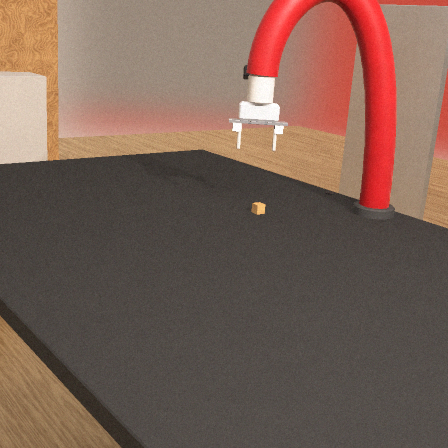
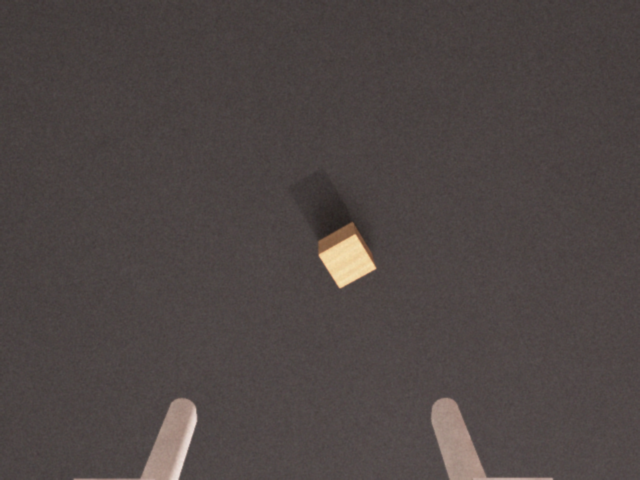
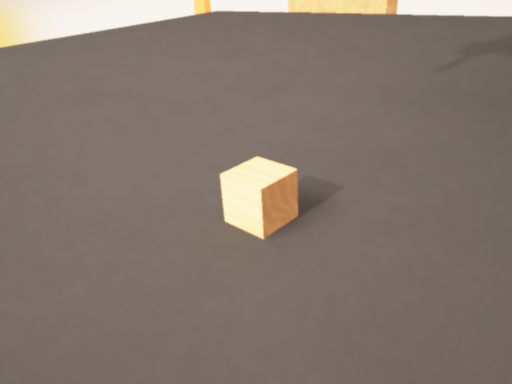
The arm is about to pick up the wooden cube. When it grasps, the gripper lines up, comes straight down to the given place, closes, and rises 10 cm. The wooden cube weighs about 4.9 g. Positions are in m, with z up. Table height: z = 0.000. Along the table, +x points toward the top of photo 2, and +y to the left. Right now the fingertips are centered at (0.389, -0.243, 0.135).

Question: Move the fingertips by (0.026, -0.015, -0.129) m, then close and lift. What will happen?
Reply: The fingers miss it, and close on air.
